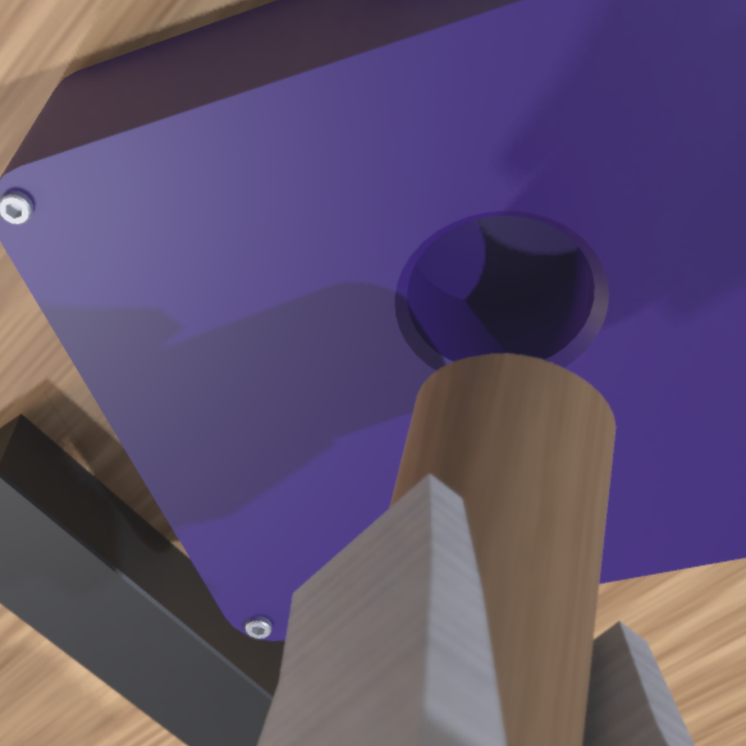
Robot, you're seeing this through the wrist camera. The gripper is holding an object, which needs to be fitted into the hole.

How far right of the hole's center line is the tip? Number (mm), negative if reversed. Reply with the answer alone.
1

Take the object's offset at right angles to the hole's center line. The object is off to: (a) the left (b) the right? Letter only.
b

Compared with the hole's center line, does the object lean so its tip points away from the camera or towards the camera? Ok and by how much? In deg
towards, 11°

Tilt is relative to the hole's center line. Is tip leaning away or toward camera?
toward

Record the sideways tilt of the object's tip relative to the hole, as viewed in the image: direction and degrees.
Right, 12°

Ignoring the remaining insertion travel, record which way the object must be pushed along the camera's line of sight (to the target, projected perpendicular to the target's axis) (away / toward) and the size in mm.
Toward, 3 mm

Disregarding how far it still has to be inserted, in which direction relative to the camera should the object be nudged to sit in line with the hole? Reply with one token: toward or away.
toward

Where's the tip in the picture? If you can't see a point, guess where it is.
x=515, y=409

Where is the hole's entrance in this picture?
x=500, y=303

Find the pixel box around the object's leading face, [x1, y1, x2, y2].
[433, 353, 601, 460]

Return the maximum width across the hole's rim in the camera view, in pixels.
189 px

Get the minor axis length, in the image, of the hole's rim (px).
154 px

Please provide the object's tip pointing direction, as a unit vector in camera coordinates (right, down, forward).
[0.26, -0.75, 0.61]

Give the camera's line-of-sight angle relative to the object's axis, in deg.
51°

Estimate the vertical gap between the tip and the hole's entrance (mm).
21 mm

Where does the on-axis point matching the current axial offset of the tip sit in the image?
x=507, y=392

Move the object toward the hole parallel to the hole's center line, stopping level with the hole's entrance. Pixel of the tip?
x=507, y=319
